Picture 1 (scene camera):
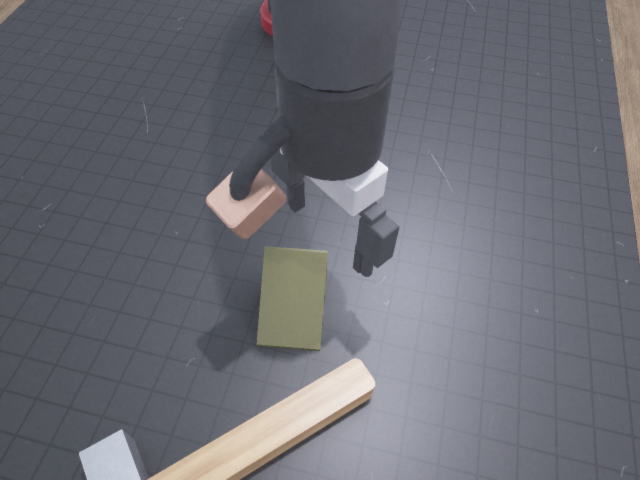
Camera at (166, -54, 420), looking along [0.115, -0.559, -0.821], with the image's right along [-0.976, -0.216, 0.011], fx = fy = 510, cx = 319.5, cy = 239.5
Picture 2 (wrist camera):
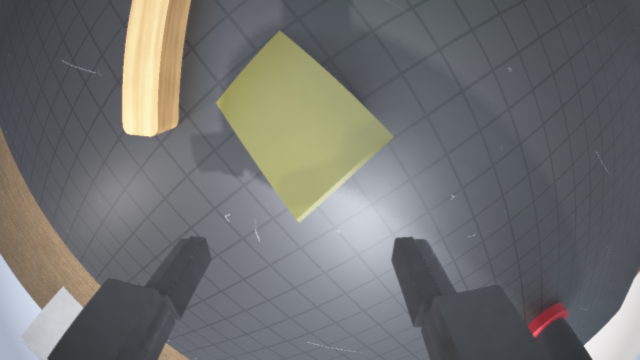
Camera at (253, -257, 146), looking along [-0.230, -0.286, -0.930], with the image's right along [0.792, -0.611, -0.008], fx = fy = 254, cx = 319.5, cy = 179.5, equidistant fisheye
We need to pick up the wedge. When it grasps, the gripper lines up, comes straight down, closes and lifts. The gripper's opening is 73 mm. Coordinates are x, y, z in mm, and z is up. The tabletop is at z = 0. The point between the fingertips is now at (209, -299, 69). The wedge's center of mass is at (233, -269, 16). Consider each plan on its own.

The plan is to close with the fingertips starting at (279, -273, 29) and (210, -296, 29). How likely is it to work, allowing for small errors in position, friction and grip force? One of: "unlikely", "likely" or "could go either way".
could go either way

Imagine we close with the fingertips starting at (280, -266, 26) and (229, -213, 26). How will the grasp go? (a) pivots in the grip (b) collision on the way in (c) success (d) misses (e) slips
d

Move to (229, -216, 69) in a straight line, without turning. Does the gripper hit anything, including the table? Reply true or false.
false

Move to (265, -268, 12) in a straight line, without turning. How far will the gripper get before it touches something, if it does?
About 69 mm

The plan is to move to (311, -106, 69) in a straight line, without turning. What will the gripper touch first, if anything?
Nothing

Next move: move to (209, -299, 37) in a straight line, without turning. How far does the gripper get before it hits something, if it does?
All the way
